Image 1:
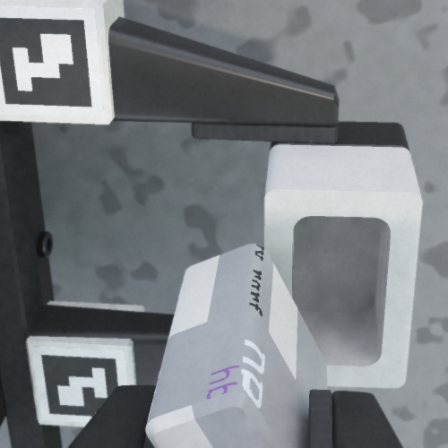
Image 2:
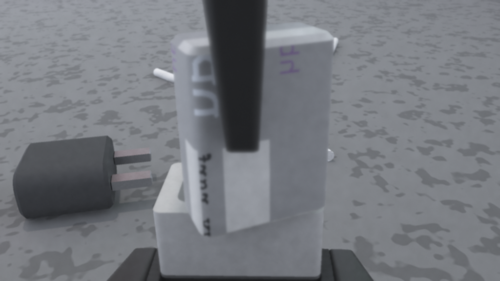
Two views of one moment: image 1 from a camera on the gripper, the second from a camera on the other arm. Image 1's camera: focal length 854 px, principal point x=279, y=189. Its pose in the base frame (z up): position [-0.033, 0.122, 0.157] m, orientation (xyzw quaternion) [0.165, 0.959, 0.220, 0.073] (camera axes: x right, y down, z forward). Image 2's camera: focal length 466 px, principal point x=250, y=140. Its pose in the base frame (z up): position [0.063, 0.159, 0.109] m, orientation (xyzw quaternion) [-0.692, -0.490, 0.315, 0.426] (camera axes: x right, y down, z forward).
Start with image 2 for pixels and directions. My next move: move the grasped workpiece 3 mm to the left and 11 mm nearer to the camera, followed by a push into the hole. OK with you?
Not yet. That move goes the wrong way. Roll the grasped workpiece 25 degrees clockwise, as seen from its back end. Move the grasped workpiece 3 mm to the left and 11 mm further from the camera. Then slide it straight in.
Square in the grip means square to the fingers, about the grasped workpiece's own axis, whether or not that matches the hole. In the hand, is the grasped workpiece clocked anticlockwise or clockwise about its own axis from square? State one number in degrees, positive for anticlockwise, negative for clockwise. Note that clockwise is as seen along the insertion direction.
25
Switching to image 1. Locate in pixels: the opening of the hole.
x=338, y=294
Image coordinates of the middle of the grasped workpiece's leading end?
x=257, y=318
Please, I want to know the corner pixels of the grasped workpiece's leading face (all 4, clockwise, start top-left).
x=189, y=270, x=257, y=244, x=321, y=364, x=257, y=386
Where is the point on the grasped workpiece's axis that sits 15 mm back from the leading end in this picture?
x=250, y=392
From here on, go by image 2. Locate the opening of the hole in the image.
x=240, y=185
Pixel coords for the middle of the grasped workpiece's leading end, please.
x=255, y=208
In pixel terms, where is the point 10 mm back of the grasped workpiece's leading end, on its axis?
x=254, y=157
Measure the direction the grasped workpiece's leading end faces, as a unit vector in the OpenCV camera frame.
[0.02, 0.91, 0.41]
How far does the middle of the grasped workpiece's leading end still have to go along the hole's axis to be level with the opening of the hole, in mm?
1 mm
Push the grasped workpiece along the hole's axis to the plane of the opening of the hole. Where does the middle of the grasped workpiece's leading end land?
x=255, y=215
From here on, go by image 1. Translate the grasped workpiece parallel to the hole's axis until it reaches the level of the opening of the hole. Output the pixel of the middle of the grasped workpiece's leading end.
x=258, y=312
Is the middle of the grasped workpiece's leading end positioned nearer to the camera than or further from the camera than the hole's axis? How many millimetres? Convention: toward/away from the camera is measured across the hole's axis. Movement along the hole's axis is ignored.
3 mm further
